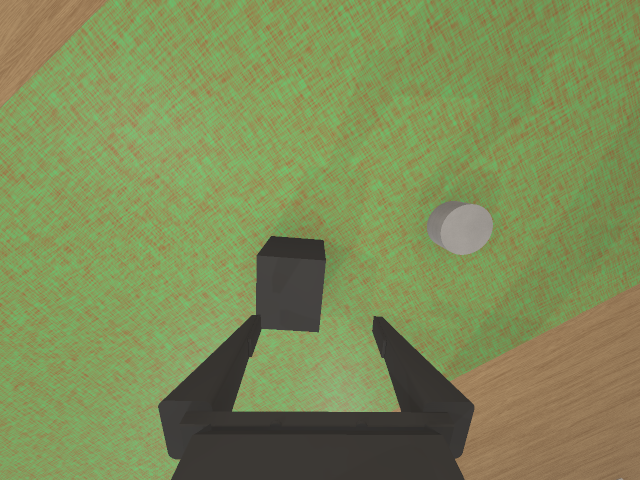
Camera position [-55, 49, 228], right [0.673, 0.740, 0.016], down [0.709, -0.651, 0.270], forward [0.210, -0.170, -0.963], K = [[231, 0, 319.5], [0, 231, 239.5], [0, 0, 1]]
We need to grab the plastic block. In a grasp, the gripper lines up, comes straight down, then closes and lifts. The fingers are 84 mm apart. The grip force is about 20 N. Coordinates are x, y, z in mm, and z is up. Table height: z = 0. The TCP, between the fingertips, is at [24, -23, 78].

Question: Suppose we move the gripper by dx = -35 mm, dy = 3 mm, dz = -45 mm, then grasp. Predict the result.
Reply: It's held firmly, and lifts cleanly.

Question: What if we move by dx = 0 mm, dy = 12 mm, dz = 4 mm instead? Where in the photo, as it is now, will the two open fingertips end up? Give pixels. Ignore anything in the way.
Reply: [271, 316] and [386, 317]

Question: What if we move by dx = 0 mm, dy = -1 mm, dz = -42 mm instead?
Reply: [271, 294] and [361, 295]
